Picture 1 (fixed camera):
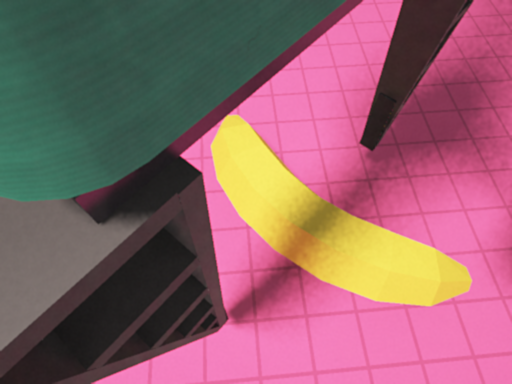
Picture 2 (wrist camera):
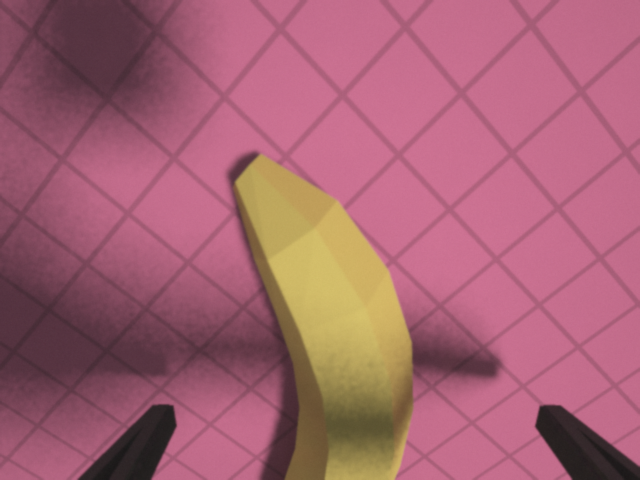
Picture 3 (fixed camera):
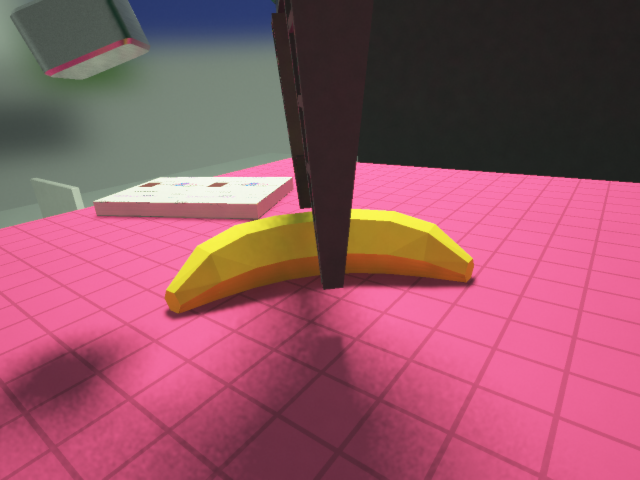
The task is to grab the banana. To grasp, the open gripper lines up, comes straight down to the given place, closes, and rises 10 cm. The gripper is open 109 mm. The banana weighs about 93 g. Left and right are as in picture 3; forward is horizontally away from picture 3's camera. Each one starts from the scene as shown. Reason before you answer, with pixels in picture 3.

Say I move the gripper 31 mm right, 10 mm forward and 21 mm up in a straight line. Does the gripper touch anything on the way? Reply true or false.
Path of the gripper's tip: (315, 236) to (370, 190)
Height above the table: 19 mm to 41 mm
Nothing is in the way.
Answer: false

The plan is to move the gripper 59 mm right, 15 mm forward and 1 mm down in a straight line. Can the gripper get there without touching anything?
Path of the gripper's tip: (315, 236) to (418, 224)
Height above the table: 19 mm to 18 mm
Nothing is in the way.
Answer: Yes.

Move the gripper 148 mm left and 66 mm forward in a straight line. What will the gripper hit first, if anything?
Path of the gripper's tip: (315, 236) to (110, 213)
Height above the table: 19 mm to 19 mm
After 55 mm, a finger hits the banana at (213, 264).
Answer: The banana
